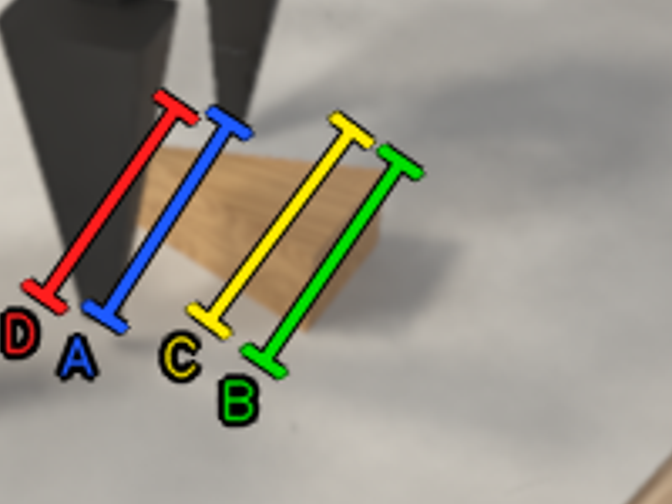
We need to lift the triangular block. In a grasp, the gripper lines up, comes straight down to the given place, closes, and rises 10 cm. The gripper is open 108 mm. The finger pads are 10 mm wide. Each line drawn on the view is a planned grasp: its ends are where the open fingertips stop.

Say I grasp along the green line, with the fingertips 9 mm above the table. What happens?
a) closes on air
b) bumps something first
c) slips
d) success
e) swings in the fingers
d
